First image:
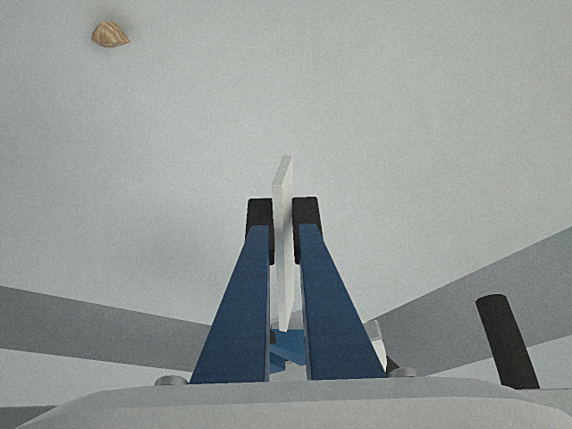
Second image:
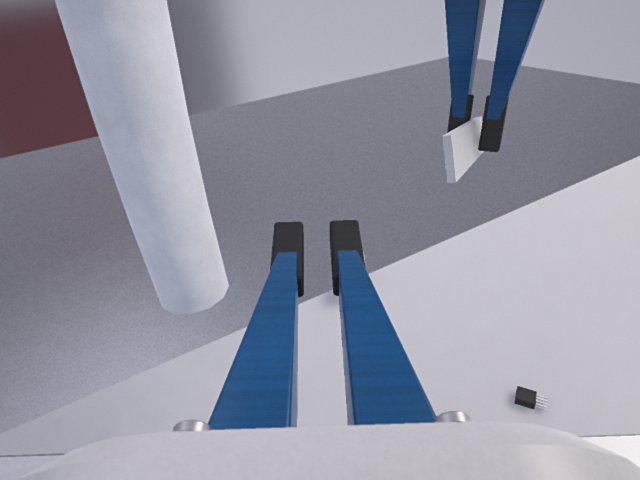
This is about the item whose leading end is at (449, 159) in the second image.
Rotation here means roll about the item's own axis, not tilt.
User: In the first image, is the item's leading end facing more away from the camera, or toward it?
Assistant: Away
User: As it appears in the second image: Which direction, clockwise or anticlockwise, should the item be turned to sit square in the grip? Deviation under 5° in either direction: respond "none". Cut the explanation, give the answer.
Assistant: Clockwise
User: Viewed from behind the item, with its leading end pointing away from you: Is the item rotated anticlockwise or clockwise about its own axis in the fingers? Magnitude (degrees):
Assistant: Clockwise, 13°
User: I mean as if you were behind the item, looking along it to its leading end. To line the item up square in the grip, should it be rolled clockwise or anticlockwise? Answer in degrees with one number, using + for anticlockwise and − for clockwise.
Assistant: 13
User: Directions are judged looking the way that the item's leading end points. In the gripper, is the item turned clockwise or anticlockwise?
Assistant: Clockwise
